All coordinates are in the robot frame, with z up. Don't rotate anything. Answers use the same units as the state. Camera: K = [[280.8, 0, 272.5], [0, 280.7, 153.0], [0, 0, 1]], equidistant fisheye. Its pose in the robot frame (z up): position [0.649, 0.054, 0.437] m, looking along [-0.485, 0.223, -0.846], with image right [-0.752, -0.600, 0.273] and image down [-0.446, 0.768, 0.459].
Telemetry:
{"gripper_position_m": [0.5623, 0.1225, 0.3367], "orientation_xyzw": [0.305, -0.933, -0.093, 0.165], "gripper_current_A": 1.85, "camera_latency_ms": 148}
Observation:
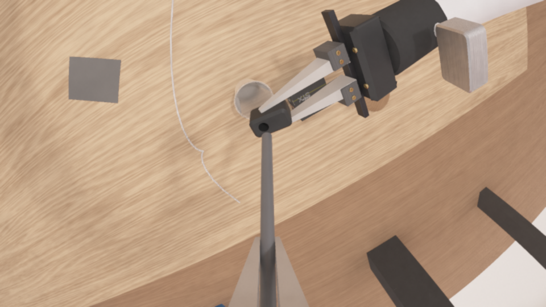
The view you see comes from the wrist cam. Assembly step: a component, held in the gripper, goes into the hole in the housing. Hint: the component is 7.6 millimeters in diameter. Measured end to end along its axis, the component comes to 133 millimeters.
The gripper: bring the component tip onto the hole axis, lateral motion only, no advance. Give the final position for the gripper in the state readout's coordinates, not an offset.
[0.5652, 0.1226, 0.3364]

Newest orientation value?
[0.305, -0.933, -0.093, 0.165]
